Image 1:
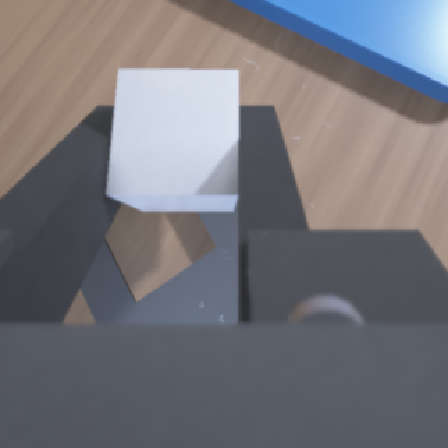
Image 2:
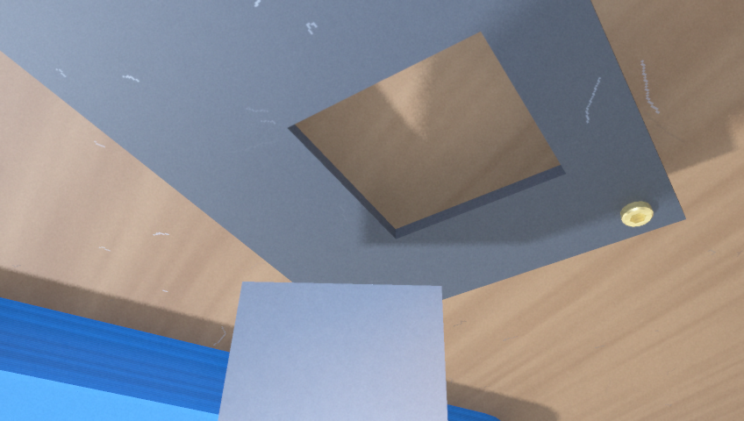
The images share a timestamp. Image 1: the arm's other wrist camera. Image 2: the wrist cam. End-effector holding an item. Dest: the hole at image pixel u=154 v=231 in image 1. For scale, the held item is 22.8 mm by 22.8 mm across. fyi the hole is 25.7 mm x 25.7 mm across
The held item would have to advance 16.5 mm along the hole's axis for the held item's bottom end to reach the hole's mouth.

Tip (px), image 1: (189, 165)
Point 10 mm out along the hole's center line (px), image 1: (148, 231)
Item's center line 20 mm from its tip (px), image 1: (184, 152)
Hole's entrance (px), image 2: (431, 151)
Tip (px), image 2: (344, 333)
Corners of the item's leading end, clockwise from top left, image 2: (242, 281), (441, 285), (428, 375), (266, 371)
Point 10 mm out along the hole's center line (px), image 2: (436, 212)
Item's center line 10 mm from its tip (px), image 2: (340, 408)
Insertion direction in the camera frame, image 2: [0.00, -0.76, 0.65]
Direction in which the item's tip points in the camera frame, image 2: [0.03, -0.77, 0.63]
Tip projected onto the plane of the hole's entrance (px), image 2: (347, 231)
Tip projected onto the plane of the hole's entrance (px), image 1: (194, 172)
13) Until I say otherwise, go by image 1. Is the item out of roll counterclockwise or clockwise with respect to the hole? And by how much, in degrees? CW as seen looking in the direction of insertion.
32° clockwise
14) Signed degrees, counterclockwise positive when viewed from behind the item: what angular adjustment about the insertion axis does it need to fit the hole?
+32
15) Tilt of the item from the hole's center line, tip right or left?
Left
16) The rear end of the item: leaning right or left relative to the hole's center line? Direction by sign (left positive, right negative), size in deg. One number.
-2
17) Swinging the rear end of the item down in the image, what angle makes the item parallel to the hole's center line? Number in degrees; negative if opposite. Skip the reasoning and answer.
1
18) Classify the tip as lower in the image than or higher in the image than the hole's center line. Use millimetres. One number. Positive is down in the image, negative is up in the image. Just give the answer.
-16
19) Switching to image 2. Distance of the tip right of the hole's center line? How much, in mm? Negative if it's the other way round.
-11
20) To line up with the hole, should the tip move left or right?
Right
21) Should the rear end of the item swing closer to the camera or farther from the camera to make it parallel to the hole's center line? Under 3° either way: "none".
none
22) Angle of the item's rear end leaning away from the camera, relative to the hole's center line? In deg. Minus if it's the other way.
1
